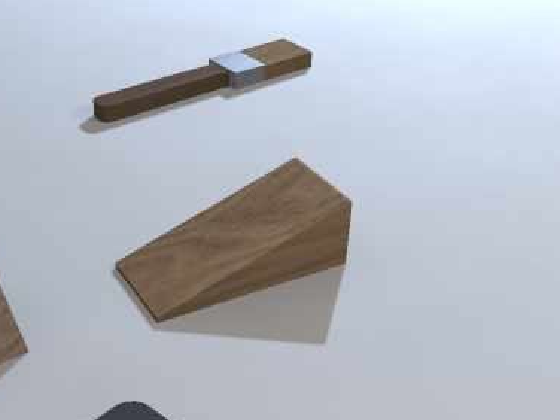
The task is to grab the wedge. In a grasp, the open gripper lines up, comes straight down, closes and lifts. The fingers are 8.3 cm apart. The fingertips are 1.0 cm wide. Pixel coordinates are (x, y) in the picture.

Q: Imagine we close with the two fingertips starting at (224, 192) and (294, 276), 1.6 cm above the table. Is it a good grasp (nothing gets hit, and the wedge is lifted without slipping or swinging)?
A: Yes.
